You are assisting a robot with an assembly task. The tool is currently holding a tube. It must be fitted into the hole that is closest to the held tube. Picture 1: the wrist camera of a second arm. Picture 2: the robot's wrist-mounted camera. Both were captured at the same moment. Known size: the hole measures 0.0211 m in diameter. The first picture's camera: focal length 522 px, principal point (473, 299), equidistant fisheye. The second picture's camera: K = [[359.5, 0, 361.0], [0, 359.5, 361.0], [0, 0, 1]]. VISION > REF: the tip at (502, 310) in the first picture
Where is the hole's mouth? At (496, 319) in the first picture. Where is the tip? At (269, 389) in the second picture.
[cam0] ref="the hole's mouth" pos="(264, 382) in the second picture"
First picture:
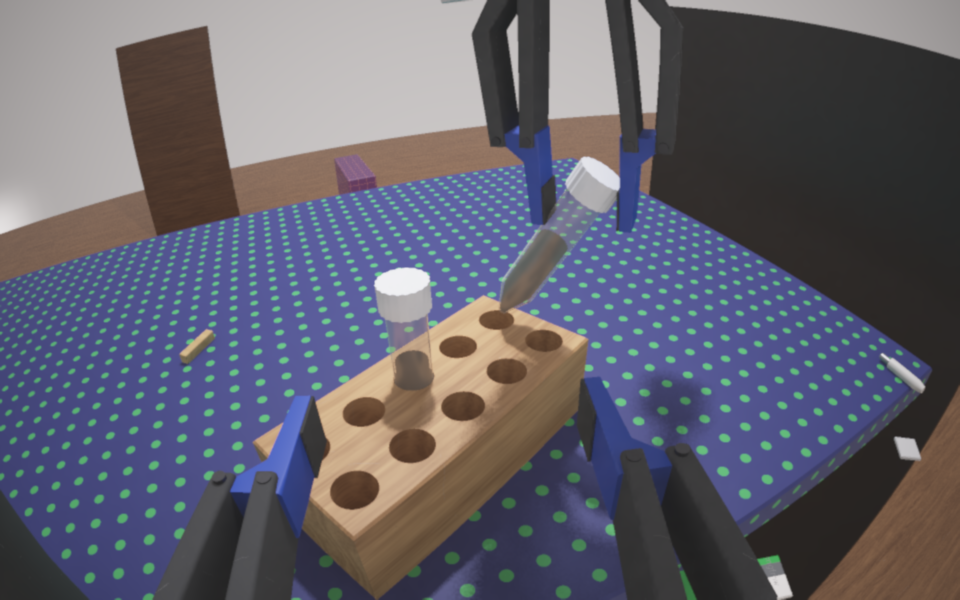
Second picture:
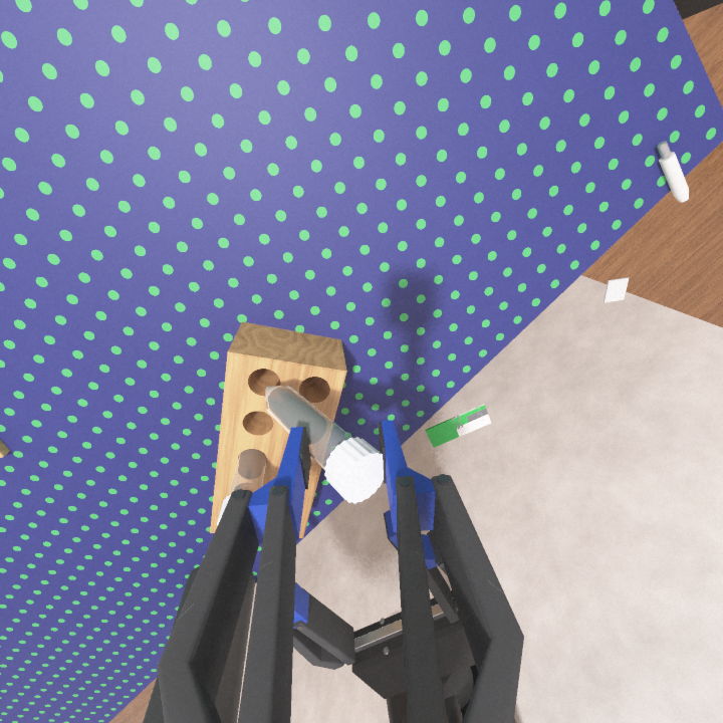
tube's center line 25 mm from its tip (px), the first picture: (523, 281)
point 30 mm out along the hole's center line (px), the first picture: (496, 275)
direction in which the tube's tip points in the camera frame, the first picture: [-0.44, 0.65, 0.62]
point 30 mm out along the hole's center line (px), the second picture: (258, 408)
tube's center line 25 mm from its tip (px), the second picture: (286, 405)
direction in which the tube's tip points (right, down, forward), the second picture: [-0.61, -0.33, 0.72]
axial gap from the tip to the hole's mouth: 8.2 mm
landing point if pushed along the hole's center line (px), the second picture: (270, 383)
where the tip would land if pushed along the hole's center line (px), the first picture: (502, 321)

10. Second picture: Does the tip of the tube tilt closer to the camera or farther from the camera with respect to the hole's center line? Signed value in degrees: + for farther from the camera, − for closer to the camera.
12.3

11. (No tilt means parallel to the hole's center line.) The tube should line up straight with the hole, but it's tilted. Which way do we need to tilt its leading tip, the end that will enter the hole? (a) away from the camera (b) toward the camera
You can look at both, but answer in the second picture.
b

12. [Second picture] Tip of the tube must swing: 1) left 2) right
2

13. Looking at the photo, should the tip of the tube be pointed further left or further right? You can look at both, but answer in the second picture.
It should be pointed further right.

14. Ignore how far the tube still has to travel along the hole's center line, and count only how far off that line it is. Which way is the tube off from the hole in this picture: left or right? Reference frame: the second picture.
right

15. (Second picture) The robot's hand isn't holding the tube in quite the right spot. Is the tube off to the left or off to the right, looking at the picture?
It's off to the right.

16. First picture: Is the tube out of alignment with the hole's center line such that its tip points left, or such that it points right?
left

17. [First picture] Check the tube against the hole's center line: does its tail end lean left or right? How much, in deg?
28.6° right

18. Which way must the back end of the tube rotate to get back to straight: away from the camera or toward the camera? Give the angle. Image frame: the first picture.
Away from the camera, 11.3°

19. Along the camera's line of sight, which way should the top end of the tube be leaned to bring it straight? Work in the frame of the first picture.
Away from the camera
